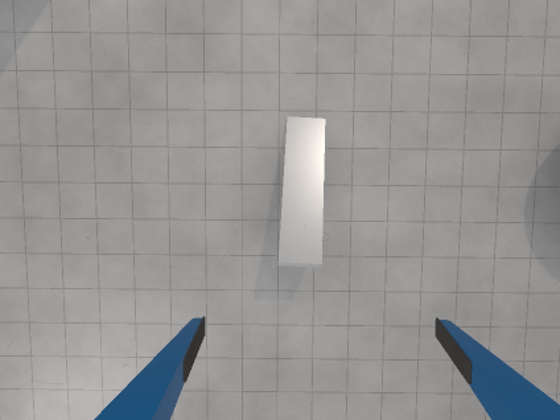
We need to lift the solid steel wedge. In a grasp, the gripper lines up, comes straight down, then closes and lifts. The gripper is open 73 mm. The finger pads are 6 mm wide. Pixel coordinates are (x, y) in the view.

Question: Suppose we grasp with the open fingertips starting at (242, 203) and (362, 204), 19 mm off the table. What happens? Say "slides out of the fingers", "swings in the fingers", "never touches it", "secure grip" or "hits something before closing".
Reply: secure grip
